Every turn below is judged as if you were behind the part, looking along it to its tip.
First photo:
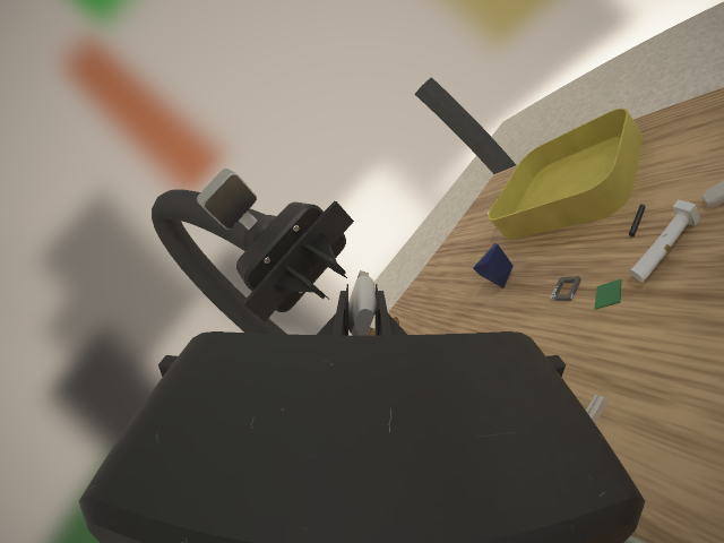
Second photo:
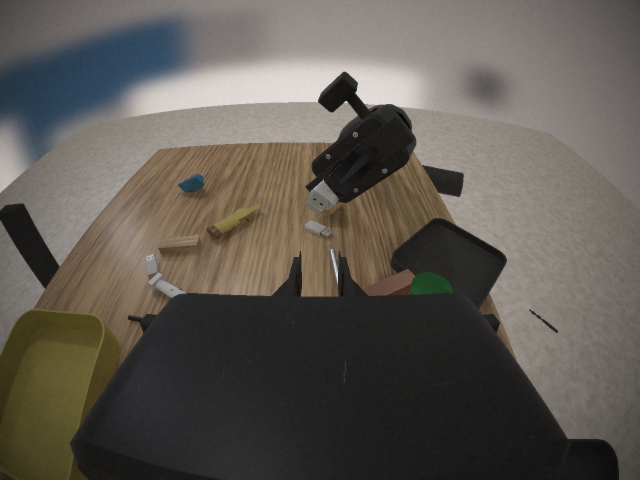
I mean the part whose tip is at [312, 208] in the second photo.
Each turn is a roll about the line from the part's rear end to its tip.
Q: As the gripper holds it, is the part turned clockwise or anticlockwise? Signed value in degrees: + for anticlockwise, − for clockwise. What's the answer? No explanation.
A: -18
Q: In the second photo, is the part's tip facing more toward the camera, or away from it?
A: Toward
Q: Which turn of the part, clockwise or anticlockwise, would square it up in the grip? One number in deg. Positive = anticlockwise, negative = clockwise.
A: 18
